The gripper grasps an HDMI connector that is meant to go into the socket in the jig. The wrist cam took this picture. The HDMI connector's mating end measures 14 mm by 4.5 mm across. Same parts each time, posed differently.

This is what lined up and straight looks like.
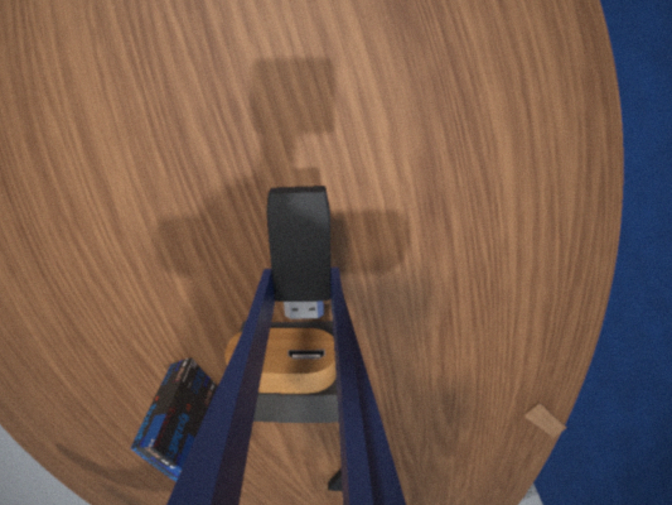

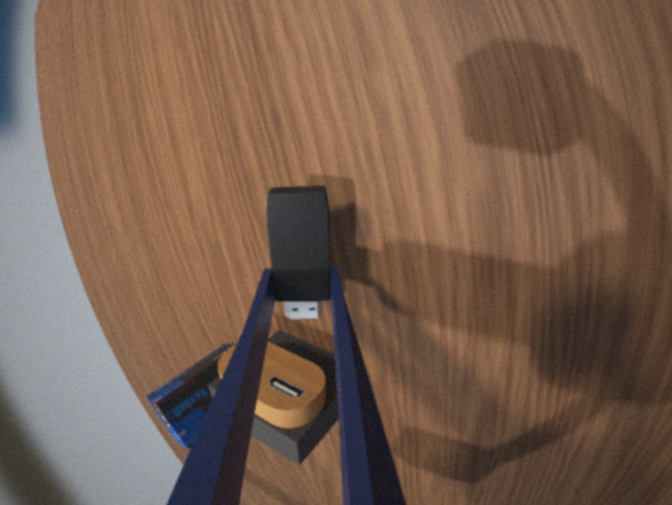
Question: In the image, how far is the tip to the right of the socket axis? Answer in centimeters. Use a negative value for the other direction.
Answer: 0.94
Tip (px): [304, 315]
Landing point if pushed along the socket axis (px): [306, 362]
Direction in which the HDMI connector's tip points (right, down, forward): [0.04, 0.95, 0.32]

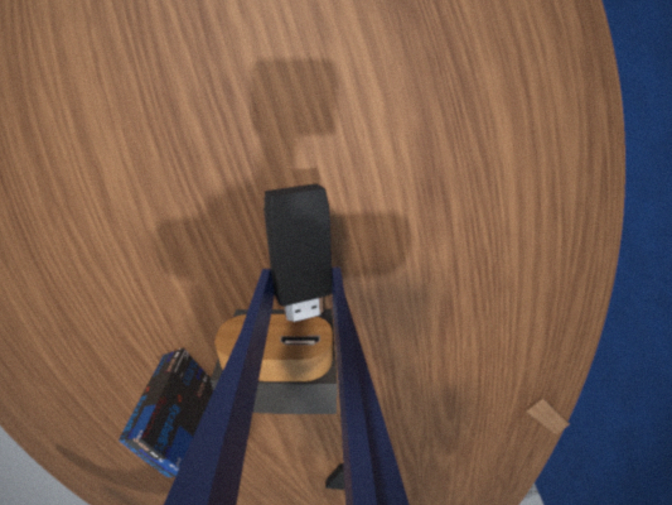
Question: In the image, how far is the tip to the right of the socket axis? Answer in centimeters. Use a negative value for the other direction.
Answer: 0.24
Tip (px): [304, 315]
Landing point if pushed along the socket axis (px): [306, 337]
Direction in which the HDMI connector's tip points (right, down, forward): [0.06, 0.95, 0.32]

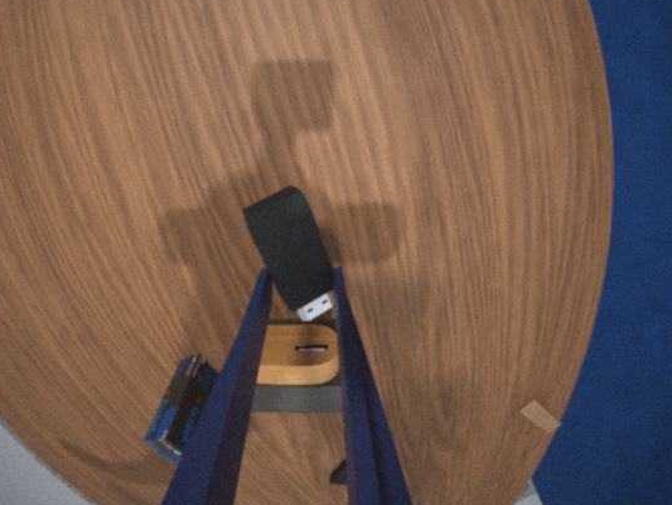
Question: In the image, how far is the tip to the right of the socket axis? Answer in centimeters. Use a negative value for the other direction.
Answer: 0.32
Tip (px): [318, 311]
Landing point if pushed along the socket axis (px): [319, 360]
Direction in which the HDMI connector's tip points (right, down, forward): [0.32, 0.85, 0.42]

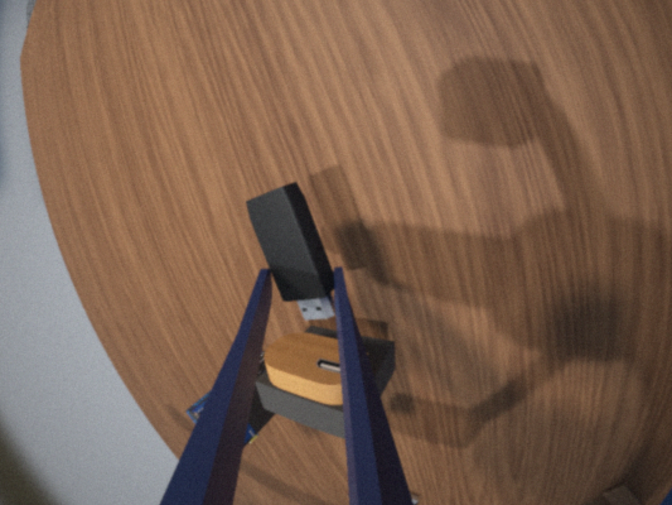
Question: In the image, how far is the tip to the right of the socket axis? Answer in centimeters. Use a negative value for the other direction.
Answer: -0.23
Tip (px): [319, 316]
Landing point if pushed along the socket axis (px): [327, 372]
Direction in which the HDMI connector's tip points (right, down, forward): [0.35, 0.93, 0.09]

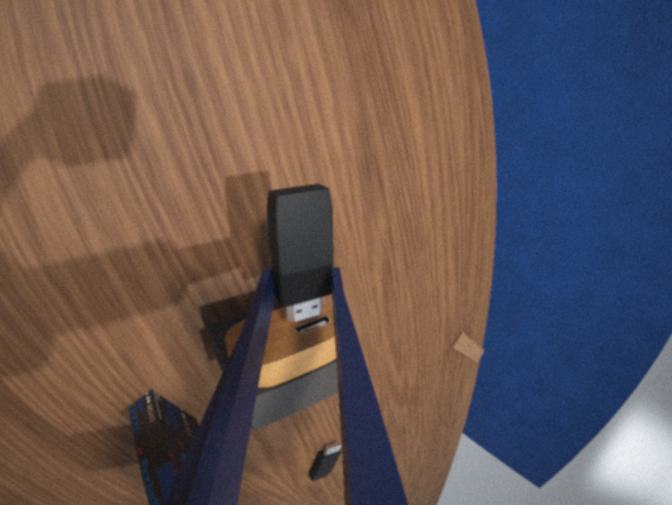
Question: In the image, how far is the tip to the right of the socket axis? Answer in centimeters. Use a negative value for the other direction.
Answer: -0.30
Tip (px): [305, 315]
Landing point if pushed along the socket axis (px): [305, 330]
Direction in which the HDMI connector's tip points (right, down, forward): [0.04, 0.95, 0.32]

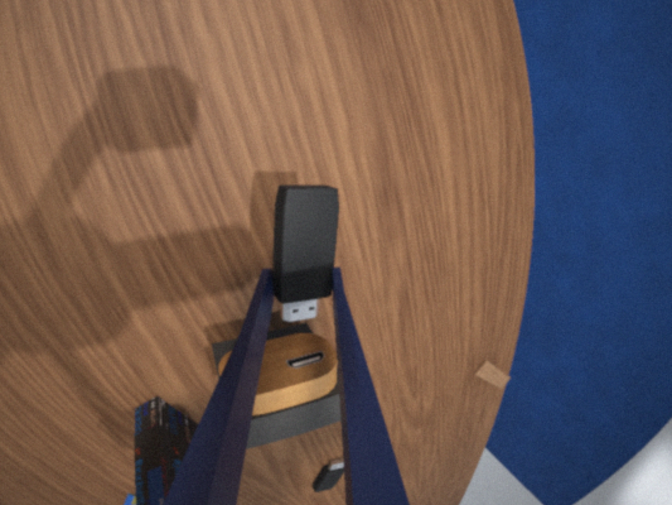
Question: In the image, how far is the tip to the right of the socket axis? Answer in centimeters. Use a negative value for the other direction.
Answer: -0.12
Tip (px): [300, 316]
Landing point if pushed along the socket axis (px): [302, 354]
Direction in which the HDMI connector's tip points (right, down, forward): [-0.06, 0.97, 0.22]
